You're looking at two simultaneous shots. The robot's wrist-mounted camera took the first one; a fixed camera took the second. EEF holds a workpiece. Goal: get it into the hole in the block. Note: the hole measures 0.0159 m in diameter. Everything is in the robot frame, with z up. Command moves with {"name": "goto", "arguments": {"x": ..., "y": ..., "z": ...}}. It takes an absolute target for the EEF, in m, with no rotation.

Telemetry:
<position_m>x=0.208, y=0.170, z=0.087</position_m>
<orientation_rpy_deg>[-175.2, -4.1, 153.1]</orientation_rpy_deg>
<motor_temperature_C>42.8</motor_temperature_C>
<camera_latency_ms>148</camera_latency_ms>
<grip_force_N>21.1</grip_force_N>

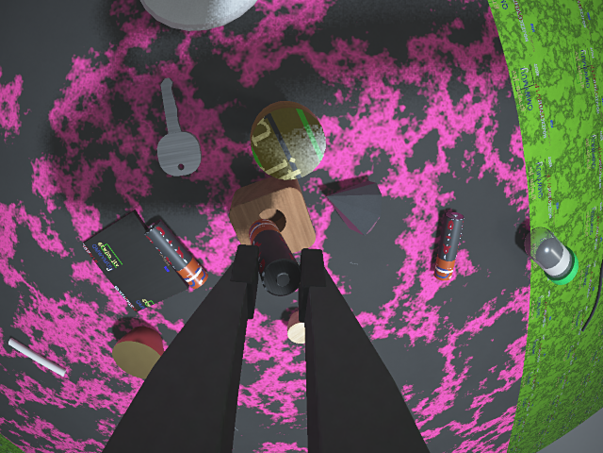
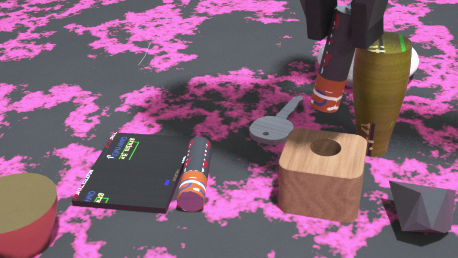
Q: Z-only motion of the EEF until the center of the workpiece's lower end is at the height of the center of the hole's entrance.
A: {"name": "goto", "arguments": {"x": 0.208, "y": 0.170, "z": 0.066}}

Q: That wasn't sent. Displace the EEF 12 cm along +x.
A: {"name": "goto", "arguments": {"x": 0.328, "y": 0.170, "z": 0.087}}
